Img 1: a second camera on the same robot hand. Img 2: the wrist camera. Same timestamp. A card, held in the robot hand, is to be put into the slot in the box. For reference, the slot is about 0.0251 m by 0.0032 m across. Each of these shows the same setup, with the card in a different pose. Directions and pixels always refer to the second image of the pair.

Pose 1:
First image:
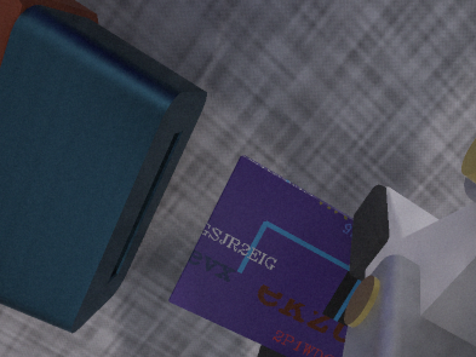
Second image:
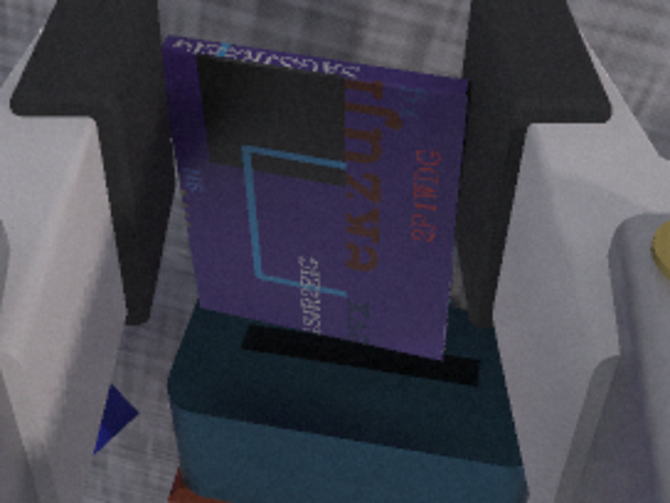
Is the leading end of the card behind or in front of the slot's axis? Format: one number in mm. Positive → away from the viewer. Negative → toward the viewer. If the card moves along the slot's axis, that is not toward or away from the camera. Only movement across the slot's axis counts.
-3.6
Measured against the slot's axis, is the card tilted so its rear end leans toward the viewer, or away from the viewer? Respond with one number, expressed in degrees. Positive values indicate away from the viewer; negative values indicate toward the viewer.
-1
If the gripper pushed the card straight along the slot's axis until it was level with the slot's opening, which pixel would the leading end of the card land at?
(320,381)
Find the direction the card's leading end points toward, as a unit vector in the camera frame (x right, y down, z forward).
[0.02, 0.79, 0.61]
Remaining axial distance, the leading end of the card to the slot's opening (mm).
8.9 mm

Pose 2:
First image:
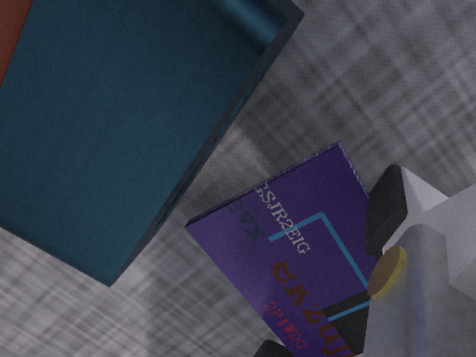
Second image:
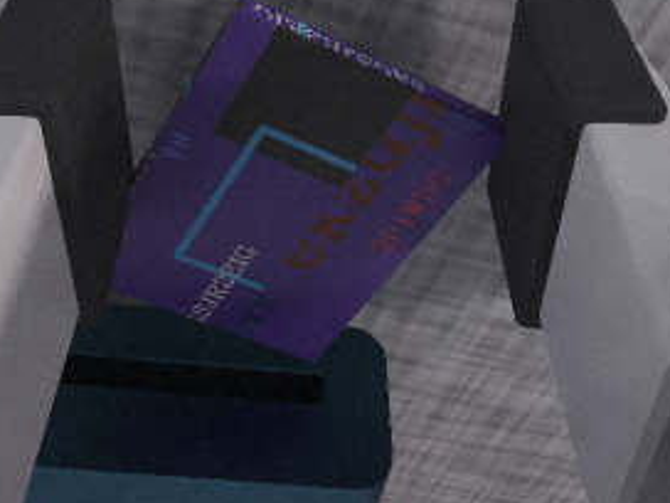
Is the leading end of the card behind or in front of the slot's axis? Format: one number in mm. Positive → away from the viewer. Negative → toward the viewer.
1.9
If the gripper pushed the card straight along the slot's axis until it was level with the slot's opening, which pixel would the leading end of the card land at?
(196,361)
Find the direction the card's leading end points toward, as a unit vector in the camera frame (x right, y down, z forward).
[-0.50, 0.72, 0.48]
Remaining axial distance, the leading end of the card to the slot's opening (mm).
7.0 mm

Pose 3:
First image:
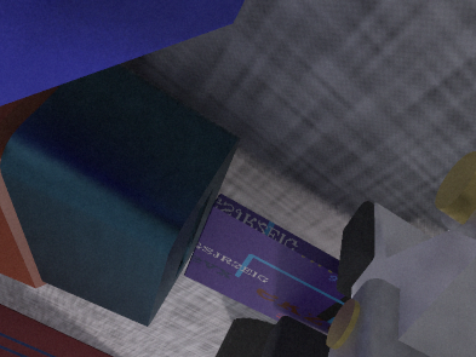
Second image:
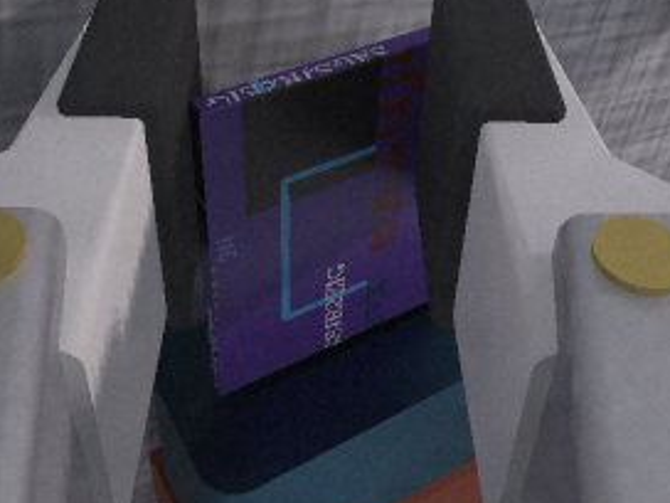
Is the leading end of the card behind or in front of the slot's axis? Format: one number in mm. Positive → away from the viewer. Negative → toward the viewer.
-1.8
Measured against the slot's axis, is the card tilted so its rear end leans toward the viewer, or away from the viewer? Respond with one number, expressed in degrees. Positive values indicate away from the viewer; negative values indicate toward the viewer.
0
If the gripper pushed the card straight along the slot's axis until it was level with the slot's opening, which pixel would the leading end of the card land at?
(331,342)
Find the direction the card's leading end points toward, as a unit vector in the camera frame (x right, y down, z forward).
[-0.02, 0.82, 0.57]
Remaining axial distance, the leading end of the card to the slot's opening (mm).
1.0 mm

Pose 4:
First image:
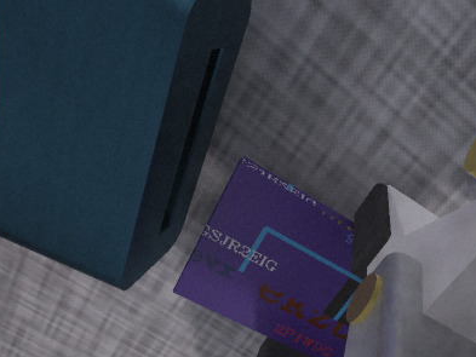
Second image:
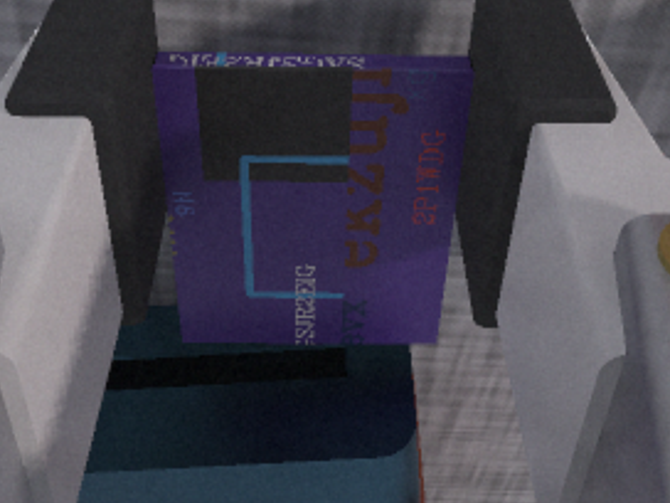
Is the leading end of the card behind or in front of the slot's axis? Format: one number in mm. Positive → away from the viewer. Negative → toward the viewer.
-2.6
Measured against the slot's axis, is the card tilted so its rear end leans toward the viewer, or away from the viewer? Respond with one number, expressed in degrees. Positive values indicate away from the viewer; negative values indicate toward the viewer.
4
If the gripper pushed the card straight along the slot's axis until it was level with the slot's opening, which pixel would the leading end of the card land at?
(315,364)
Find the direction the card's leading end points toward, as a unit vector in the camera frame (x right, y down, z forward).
[-0.02, 0.82, 0.57]
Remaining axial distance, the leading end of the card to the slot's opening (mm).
5.0 mm
